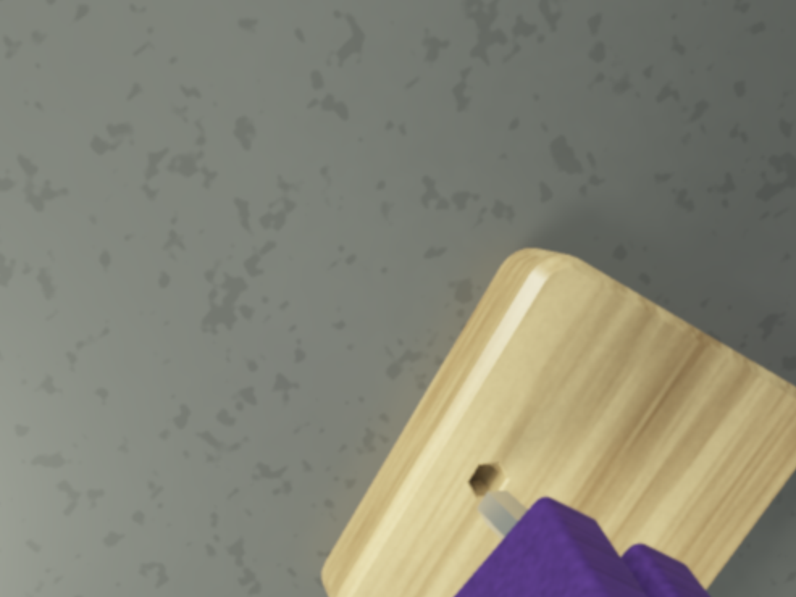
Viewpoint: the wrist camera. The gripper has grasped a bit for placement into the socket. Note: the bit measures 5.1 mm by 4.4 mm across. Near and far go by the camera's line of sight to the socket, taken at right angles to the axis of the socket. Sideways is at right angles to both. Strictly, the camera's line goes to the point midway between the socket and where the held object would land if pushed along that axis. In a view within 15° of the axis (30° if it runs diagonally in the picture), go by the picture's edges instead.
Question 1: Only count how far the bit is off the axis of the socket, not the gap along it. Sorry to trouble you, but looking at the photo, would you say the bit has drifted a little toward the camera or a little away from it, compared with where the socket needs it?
toward
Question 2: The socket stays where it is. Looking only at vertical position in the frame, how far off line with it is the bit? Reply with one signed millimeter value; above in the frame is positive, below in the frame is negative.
-1.9 mm
